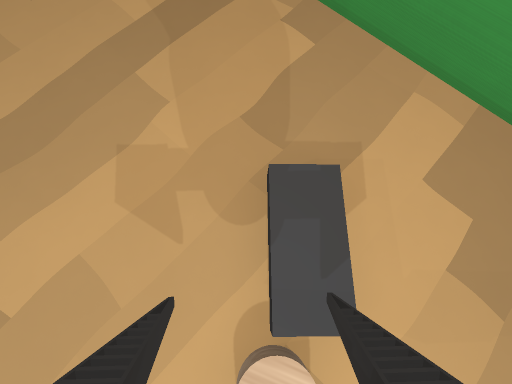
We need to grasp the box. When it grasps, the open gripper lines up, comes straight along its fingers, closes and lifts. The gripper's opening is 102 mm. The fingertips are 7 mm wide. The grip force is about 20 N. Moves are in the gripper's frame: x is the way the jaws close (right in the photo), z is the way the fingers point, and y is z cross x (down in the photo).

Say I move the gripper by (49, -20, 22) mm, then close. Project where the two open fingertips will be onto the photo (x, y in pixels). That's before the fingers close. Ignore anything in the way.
(247, 256) and (384, 253)

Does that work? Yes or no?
No

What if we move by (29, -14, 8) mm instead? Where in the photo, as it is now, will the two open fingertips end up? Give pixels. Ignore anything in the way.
(219, 274) and (365, 270)

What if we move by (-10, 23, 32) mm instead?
(174, 303) and (301, 300)
